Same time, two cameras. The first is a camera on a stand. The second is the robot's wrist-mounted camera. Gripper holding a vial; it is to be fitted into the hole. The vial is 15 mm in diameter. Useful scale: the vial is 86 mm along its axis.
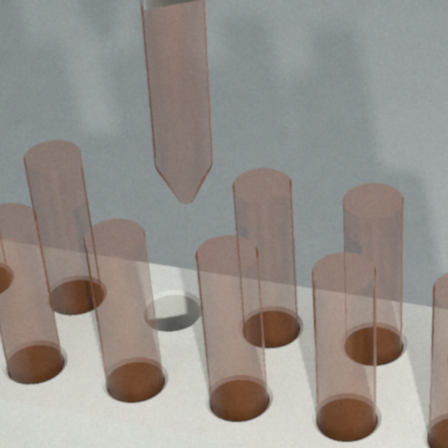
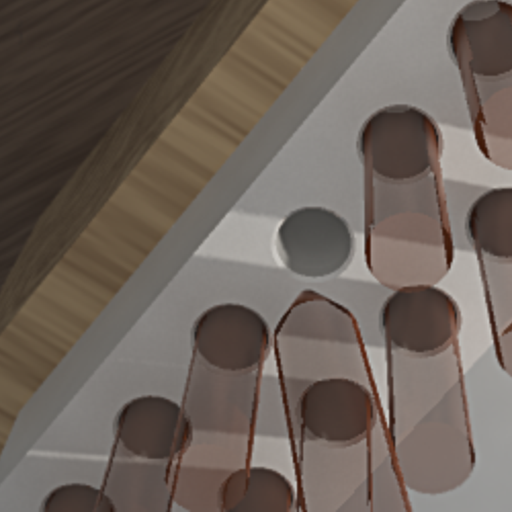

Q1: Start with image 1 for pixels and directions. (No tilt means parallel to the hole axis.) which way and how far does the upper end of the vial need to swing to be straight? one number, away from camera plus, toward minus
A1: +9°
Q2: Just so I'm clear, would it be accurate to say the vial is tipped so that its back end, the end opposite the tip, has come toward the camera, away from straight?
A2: Yes
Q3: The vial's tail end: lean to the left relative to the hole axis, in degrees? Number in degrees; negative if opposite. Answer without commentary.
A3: -1
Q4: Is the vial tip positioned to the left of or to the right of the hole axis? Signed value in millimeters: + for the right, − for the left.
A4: 7
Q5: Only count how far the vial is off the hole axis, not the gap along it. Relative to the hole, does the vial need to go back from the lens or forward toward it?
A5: Forward toward the lens, 2 mm.
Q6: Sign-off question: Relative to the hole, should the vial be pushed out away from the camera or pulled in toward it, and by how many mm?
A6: In toward the camera, 2 mm
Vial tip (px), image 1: (186, 199)
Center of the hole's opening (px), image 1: (171, 310)
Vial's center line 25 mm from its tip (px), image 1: (181, 128)
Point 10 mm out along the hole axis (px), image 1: (168, 282)
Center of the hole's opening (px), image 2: (313, 245)
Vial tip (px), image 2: (307, 298)
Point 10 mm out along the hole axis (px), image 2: (311, 267)
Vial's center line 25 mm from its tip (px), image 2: (325, 376)
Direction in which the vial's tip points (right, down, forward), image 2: [-0.14, -0.30, 0.94]
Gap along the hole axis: 36 mm
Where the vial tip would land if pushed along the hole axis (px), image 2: (313, 212)
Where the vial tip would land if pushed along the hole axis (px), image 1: (197, 303)
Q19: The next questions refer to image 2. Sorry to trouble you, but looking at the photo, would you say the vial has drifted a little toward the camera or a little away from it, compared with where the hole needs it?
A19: toward
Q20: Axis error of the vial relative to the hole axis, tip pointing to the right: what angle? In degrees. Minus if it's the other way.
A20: -9
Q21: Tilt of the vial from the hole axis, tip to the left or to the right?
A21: Left
